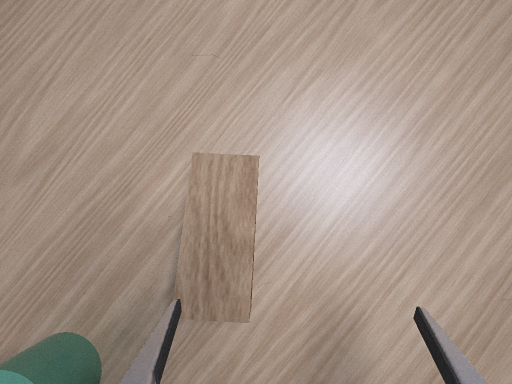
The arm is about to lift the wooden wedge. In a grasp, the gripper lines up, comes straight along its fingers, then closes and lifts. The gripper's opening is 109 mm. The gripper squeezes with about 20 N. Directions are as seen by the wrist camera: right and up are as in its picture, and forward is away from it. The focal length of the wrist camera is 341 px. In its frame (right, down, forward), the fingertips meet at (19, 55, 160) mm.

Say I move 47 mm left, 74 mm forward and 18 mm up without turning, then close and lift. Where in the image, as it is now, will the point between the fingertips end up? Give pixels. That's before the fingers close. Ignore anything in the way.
(214, 244)

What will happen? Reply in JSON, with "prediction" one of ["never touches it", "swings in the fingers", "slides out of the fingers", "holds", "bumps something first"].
{"prediction": "holds"}
